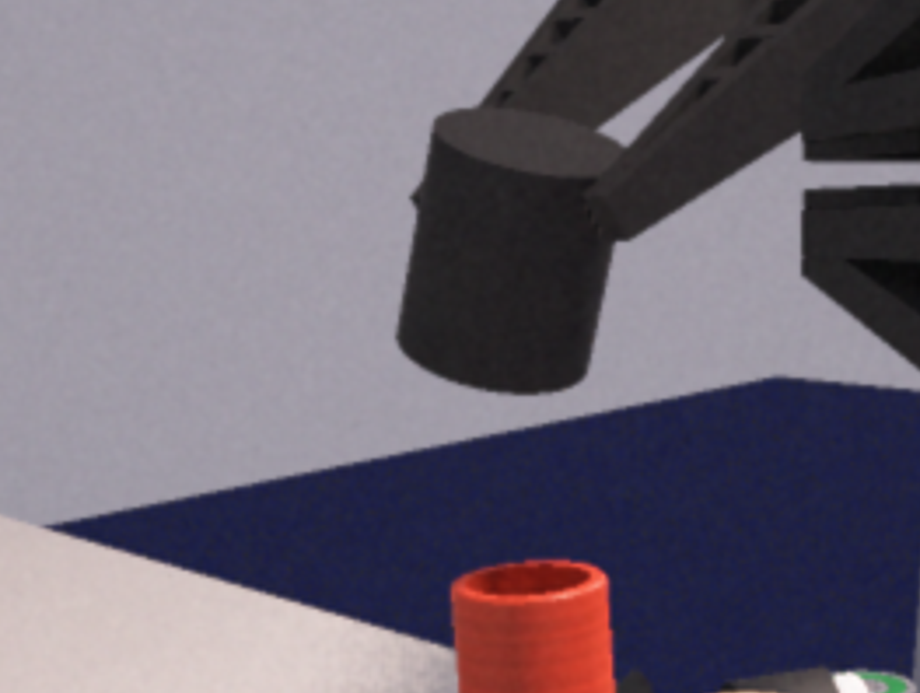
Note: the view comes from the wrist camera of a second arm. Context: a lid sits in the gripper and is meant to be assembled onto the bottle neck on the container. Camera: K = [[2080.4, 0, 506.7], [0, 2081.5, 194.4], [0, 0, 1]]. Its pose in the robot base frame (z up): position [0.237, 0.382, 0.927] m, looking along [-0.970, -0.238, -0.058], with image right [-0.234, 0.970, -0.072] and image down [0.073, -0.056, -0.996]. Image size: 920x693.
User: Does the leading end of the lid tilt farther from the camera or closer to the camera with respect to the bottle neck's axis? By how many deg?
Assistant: 16 degrees farther
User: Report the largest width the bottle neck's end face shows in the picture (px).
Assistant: 148
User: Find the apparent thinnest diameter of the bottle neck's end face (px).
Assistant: 36
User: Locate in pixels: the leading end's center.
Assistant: (492, 352)
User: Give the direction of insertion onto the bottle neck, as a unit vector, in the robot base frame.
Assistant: [0.00, 0.00, -1.00]
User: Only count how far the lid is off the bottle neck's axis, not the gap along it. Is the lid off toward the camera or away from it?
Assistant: away
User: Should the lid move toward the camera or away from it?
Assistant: toward
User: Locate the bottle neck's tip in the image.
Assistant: (528, 579)
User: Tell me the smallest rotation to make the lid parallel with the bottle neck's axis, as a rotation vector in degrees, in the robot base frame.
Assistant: [18, -12, 0]
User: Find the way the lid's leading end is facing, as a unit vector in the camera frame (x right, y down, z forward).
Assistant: [-0.18, 0.93, 0.32]
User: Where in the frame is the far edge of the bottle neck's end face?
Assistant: (526, 562)
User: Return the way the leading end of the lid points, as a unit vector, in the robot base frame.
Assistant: [-0.20, -0.30, -0.93]
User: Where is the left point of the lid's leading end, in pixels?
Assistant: (395, 337)
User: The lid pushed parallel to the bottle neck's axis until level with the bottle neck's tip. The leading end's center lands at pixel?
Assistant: (508, 572)
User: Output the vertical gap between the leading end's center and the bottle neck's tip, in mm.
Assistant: 31.3
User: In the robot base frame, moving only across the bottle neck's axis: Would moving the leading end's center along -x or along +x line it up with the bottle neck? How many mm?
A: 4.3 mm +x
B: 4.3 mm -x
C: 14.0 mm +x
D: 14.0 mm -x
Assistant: A
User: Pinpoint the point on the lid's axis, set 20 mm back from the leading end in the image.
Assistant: (517, 220)
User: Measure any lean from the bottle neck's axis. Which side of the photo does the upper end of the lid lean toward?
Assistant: The right.
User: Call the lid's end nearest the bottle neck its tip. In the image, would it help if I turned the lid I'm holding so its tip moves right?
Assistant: Yes
